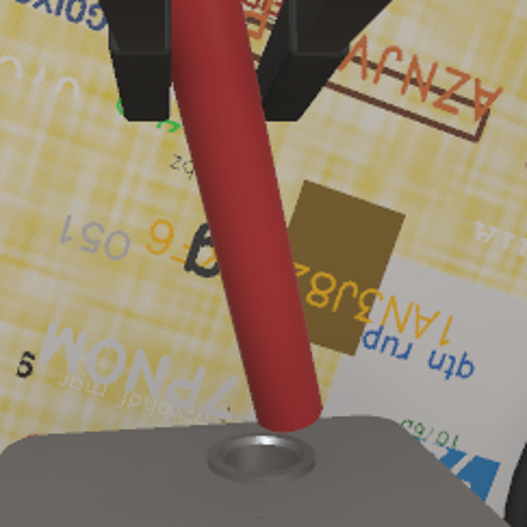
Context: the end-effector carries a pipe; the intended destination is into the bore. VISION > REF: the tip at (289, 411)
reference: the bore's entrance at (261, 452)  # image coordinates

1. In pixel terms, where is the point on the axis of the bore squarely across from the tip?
(260, 419)

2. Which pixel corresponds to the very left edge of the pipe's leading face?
(256, 416)

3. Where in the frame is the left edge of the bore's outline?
(223, 452)

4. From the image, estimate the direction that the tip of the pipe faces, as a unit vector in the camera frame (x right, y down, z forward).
[0.23, 0.89, 0.39]

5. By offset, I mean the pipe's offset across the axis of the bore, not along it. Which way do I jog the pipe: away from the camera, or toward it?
toward

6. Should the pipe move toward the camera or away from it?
toward

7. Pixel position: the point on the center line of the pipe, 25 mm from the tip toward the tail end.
(268, 317)

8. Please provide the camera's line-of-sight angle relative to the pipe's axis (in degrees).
55.3

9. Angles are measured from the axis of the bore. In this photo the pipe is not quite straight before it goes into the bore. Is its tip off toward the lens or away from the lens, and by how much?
Away from the lens, 15.6°

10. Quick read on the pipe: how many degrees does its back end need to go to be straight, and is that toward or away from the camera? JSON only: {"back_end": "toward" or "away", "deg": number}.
{"back_end": "away", "deg": 15.6}

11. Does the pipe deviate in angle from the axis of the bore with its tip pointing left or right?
right

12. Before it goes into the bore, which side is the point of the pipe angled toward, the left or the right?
It's angled toward the right.

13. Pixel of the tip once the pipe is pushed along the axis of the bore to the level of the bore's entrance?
(289, 443)

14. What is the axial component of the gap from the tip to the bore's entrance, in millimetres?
8

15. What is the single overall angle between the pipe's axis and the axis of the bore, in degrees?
18.7
